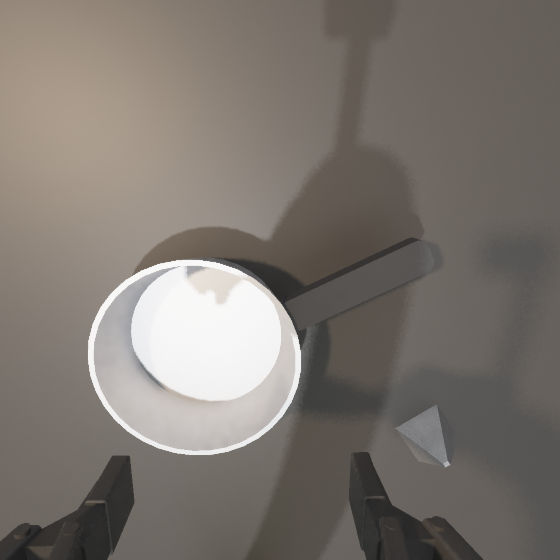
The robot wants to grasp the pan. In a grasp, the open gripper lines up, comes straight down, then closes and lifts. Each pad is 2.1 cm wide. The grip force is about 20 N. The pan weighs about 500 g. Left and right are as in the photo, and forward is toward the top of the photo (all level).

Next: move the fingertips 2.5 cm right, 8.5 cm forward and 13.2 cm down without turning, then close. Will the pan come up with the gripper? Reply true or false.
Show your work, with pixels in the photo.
Open fingertips: (223, 230) and (353, 230)
Their height above the table: 2.2 cm
Way in: clear.
Between the pads: nothing. They close 0.6 cm to the side of it.
Answer: false

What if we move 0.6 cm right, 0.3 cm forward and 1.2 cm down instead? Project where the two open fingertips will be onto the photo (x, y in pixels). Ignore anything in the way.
(155, 453) and (357, 451)

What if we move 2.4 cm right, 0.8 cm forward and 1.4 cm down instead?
(196, 440) and (397, 438)

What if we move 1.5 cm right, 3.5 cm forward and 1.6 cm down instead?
(172, 381) and (379, 379)

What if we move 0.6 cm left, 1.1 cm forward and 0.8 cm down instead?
(121, 443) and (333, 440)

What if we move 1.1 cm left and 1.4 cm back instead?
(110, 508) and (323, 505)

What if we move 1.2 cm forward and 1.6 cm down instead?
(142, 429) and (344, 427)

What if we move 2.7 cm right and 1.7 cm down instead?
(205, 451) and (401, 448)
